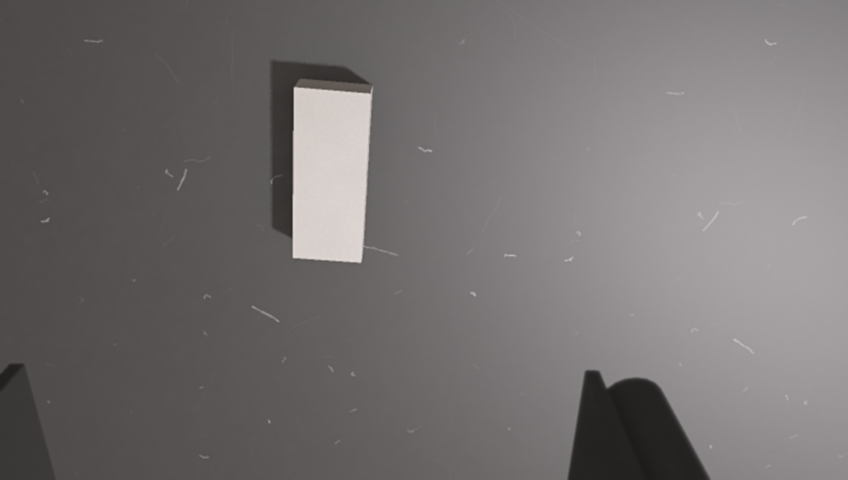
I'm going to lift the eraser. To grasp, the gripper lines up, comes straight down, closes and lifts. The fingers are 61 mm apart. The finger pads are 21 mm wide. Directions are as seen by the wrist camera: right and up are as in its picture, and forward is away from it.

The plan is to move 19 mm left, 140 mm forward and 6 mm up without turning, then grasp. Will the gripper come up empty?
Yes

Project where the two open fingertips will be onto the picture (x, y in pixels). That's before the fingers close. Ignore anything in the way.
[230, 293] and [418, 296]

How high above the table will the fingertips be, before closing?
7 mm

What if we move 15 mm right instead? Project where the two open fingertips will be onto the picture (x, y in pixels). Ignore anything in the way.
[175, 438] and [697, 442]

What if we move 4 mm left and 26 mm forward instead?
[119, 387] and [511, 391]

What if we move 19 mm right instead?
[209, 438] and [731, 442]

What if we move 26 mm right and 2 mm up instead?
[274, 424] and [794, 428]
